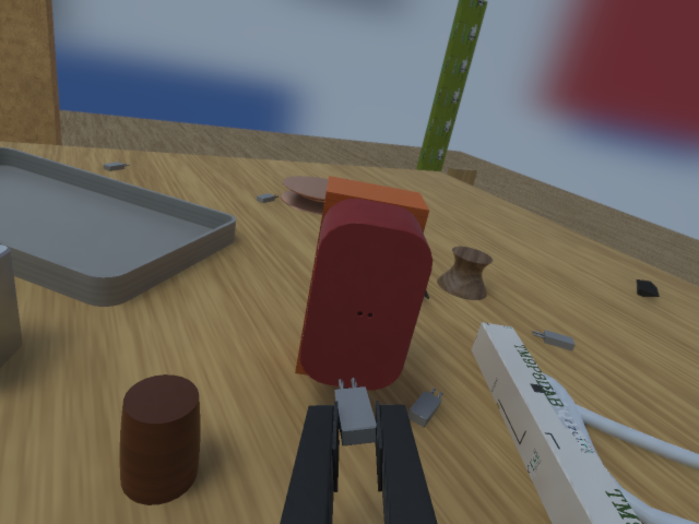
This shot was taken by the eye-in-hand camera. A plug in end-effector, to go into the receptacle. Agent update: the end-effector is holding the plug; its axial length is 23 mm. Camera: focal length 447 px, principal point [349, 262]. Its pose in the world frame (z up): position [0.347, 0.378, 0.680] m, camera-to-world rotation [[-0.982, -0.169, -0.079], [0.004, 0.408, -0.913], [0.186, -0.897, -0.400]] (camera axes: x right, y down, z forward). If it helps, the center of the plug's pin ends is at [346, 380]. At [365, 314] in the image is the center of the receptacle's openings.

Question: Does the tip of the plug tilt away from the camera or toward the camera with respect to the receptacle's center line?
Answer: away
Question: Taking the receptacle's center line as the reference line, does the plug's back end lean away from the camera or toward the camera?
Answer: toward
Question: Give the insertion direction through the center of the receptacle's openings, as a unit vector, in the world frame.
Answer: [0.00, -1.00, 0.00]
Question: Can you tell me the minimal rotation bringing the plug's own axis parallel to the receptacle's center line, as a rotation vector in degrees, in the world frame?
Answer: [-8, 0, -6]
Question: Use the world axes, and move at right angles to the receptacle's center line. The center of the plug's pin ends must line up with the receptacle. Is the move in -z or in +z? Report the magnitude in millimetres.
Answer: 2.5 mm +z
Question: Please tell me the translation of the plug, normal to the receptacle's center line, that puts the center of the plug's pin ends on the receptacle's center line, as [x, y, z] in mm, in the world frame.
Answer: [-5.8, 0.0, 2.5]
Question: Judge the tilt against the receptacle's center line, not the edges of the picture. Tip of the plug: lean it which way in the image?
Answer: Right
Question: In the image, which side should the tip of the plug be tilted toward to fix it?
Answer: Right
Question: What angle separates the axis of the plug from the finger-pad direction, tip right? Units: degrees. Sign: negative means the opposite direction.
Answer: -8
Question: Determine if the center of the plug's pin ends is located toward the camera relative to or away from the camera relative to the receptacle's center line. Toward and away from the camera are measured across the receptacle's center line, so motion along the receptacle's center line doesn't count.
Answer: away
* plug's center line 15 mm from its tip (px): [354, 414]
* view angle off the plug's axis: 33°
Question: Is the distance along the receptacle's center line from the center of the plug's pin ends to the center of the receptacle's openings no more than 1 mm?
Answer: no
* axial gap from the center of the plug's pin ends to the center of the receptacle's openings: 32.8 mm
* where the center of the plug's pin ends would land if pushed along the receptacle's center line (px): [347, 318]
